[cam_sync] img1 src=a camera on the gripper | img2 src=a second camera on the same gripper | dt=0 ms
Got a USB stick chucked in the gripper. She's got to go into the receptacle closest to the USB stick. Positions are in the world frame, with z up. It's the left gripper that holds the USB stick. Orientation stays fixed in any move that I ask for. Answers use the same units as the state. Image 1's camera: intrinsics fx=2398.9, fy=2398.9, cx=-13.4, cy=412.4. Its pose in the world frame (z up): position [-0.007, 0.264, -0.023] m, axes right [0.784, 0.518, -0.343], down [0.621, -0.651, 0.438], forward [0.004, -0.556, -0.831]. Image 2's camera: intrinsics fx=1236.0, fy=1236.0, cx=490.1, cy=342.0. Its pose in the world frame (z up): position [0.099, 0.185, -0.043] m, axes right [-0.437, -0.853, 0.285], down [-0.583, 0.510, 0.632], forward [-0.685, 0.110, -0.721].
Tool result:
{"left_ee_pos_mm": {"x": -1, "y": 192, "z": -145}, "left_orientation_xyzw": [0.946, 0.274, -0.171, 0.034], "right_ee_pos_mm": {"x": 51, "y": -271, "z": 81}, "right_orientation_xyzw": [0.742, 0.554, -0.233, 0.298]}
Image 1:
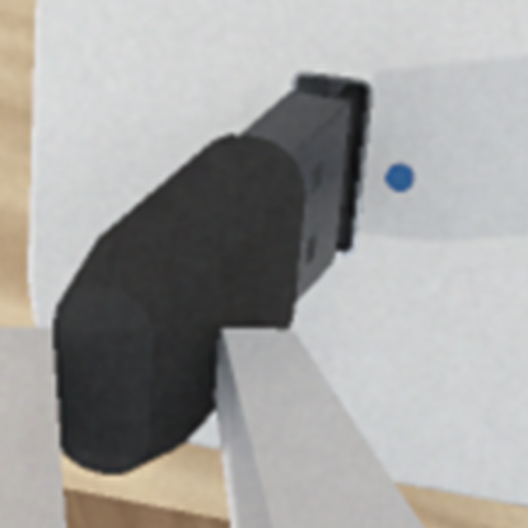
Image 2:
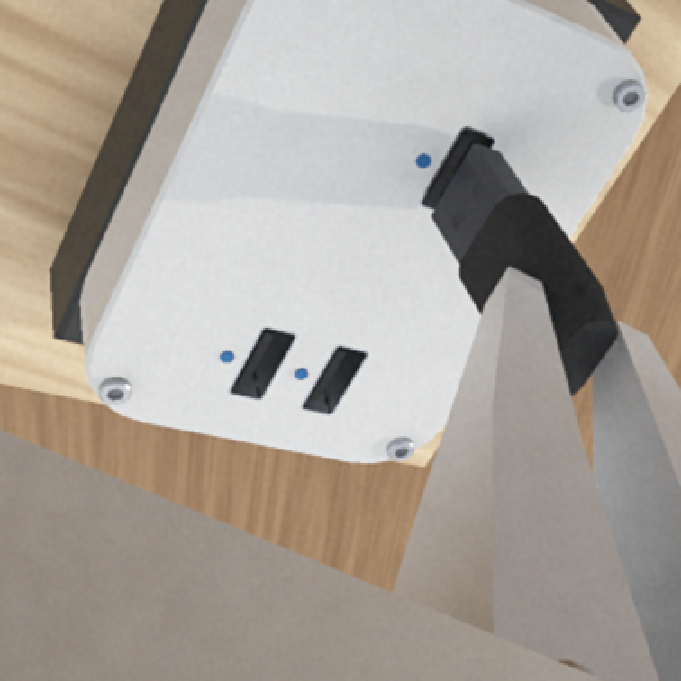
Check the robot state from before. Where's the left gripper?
{"x": -1, "y": 192, "z": -145}
